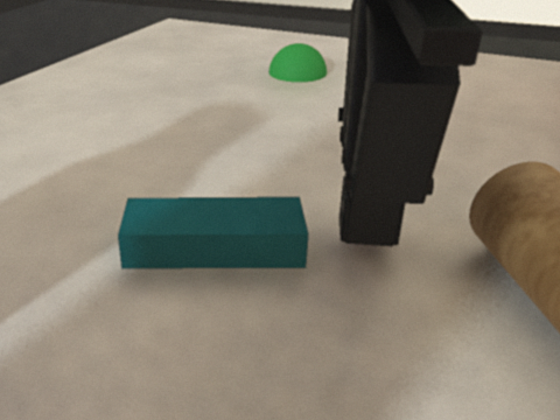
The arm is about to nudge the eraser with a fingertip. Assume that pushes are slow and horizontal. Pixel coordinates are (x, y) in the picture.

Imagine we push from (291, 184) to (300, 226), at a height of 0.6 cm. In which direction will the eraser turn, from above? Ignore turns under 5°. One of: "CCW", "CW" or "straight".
CW
